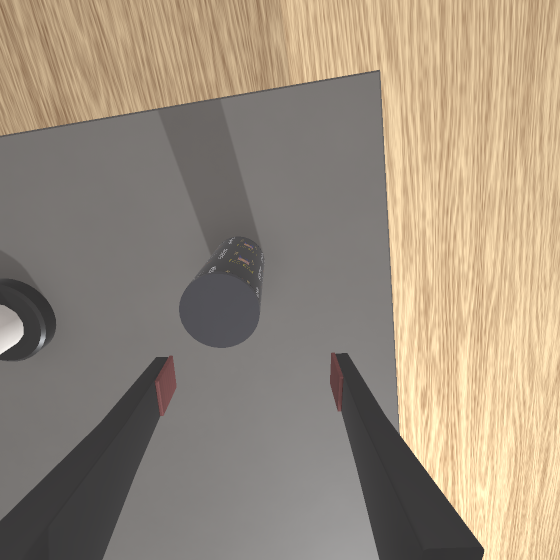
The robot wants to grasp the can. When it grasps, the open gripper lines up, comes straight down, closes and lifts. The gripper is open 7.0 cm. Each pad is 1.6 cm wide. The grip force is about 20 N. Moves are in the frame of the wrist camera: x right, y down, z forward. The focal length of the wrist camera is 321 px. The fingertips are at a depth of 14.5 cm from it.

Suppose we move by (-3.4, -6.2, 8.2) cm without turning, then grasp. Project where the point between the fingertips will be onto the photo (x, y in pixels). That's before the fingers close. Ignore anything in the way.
(214, 250)

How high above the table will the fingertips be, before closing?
10.6 cm

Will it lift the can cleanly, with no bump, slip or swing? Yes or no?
No

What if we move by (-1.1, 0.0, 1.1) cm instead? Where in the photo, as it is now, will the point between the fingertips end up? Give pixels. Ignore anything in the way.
(232, 363)

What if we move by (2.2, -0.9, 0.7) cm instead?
(301, 345)

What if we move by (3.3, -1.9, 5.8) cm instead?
(312, 313)

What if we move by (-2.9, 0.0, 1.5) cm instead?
(197, 361)
